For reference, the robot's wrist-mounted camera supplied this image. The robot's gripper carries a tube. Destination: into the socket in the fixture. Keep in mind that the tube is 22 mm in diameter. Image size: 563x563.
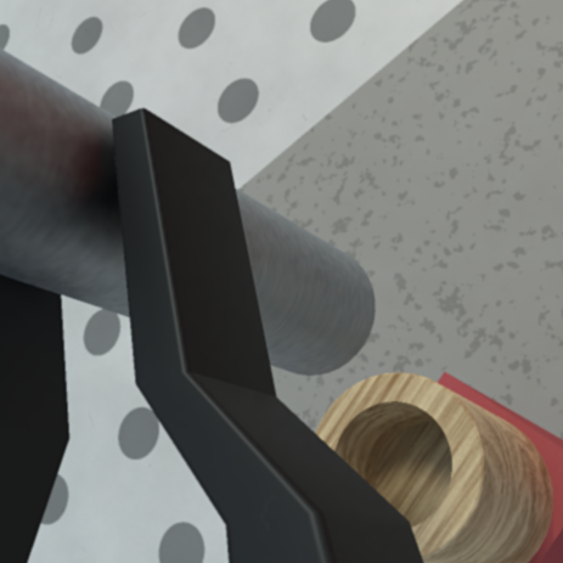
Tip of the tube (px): (312, 310)
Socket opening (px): (390, 465)
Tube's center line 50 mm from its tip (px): (153, 237)
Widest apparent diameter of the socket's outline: 130 px
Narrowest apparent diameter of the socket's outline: 118 px
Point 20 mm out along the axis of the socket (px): (339, 444)
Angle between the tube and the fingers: 90 degrees
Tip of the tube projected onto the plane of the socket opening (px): (430, 376)
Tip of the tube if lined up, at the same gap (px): (264, 414)
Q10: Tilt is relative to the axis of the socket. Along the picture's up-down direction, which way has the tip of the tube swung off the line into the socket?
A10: Upward
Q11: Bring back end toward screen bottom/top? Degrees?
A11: Toward screen top, 3°
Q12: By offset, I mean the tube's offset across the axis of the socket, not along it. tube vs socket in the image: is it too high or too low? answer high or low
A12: high
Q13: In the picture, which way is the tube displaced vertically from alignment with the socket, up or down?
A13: Up
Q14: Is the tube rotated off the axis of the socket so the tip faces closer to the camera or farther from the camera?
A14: Farther
